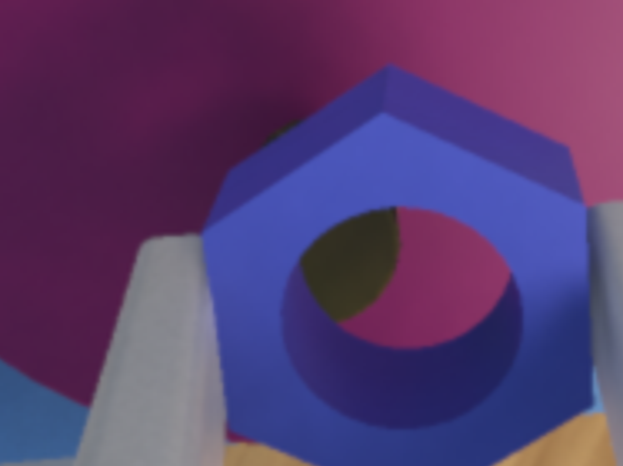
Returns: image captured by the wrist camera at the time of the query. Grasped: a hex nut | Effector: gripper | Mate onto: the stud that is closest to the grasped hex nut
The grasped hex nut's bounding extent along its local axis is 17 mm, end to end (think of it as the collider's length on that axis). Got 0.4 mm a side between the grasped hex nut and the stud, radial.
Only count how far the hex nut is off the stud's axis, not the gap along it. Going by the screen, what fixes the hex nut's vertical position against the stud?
Bring it lower
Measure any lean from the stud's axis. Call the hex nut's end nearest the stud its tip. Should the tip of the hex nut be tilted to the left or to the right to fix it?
The tip should be tilted to the left.
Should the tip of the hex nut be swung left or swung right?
It should be swung left.
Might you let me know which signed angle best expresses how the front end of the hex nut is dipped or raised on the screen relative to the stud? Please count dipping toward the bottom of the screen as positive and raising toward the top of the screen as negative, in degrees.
-6°
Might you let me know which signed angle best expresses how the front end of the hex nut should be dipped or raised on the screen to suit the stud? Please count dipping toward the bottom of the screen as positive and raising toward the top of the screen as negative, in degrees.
+6°
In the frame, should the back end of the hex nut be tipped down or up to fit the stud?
up
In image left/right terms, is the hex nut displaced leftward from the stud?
No
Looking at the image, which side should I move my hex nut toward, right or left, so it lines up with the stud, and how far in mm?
Left, 9.5 mm
